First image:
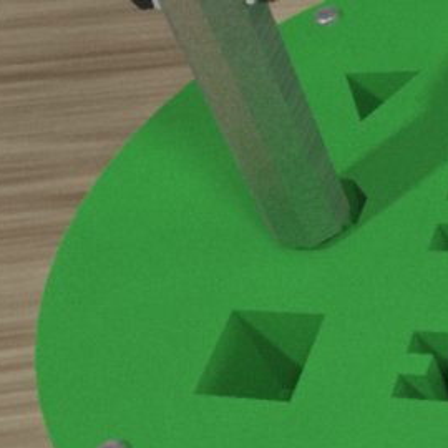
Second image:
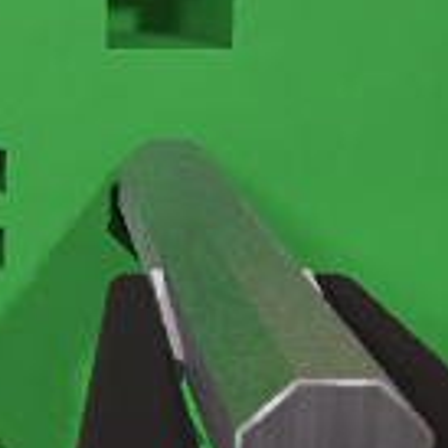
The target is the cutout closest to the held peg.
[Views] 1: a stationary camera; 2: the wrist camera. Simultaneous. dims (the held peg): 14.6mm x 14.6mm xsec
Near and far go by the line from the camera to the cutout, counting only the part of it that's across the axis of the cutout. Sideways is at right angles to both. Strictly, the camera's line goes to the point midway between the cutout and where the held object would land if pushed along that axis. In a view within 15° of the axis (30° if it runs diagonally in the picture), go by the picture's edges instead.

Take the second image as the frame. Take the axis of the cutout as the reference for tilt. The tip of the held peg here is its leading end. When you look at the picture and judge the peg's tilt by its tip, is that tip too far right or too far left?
The tip is too far right.

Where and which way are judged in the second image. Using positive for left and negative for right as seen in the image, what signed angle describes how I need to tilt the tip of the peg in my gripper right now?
2°

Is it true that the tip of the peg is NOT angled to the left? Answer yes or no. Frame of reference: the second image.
yes

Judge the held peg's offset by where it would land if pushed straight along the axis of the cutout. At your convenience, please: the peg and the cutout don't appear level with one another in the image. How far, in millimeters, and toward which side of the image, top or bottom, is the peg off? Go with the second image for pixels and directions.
Toward the top, 4.4 mm

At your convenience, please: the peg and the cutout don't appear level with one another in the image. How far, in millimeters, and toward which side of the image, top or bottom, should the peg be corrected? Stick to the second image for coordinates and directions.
Toward the bottom, 4.4 mm
